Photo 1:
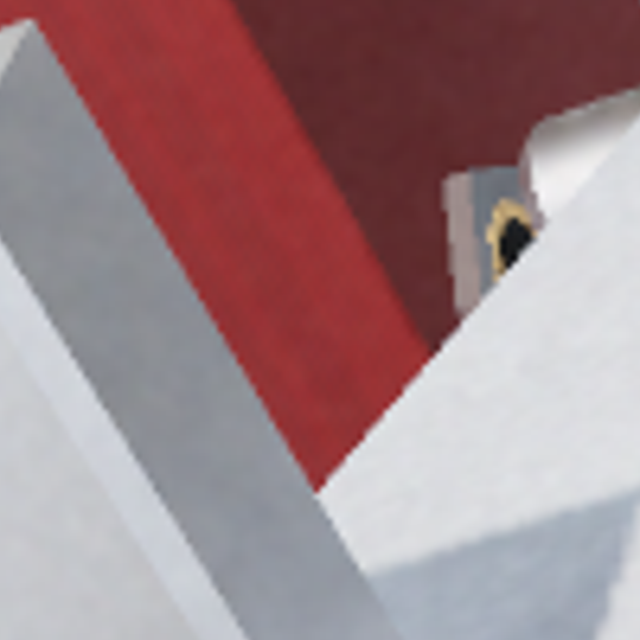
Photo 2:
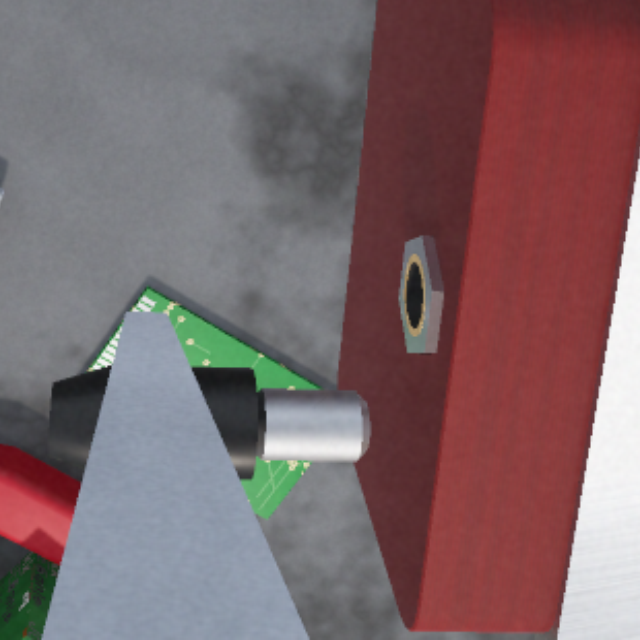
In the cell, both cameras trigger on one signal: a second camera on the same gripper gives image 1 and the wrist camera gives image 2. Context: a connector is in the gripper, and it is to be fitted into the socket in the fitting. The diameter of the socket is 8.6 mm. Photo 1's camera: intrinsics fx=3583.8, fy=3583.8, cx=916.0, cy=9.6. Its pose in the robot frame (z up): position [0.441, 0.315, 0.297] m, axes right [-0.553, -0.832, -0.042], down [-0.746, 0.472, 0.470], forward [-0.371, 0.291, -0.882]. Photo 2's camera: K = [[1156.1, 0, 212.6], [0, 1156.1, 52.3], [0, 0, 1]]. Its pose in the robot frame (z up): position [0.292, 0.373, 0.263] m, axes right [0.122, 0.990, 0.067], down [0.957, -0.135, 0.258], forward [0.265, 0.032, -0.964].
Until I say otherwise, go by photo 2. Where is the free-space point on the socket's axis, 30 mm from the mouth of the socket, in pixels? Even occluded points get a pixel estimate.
x=185, y=287
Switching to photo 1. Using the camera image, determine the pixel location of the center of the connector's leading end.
x=544, y=205
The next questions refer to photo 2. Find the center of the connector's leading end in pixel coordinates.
x=365, y=426
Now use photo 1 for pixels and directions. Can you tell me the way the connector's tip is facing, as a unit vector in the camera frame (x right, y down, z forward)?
[-0.92, 0.32, 0.22]
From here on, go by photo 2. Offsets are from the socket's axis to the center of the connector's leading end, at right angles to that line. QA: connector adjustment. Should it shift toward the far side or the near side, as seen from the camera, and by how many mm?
Far side, 5.7 mm
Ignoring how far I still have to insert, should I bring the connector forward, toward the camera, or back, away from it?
I should bring it back.
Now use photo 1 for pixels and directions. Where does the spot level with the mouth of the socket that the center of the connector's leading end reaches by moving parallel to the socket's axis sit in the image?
x=406, y=252
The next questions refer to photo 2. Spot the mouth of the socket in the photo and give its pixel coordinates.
x=414, y=295
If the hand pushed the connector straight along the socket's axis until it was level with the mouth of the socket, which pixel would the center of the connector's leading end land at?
x=428, y=427
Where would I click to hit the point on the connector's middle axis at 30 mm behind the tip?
x=118, y=420
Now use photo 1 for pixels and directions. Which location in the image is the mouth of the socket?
x=533, y=290
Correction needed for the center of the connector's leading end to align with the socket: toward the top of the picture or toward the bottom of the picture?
Down
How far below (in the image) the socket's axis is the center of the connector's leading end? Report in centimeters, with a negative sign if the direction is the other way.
-0.42
